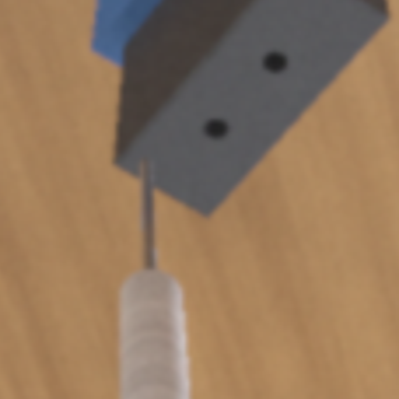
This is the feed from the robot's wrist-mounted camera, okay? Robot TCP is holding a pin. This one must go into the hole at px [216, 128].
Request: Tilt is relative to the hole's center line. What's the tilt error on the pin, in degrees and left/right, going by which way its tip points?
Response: 3° left
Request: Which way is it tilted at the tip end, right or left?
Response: left
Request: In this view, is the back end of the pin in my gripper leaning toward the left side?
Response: No
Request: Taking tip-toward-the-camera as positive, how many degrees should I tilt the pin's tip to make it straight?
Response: 16 degrees
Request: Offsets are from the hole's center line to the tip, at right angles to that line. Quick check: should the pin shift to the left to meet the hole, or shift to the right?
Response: It should shift to the right.
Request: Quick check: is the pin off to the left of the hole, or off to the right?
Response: It's off to the left.
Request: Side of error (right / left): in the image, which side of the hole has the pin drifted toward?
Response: Left
